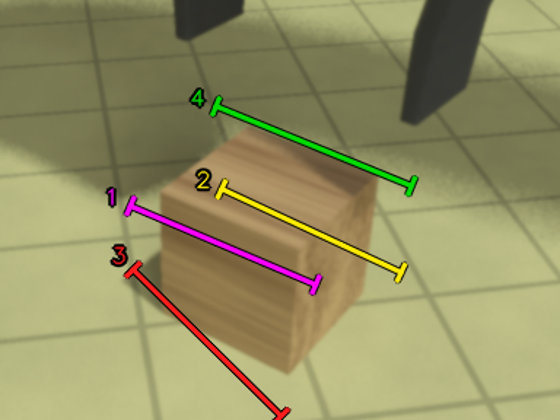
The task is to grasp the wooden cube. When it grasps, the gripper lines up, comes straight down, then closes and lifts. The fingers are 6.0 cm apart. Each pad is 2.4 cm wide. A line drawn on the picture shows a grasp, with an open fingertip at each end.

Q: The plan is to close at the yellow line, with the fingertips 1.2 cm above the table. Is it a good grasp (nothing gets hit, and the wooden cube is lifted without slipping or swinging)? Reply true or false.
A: true
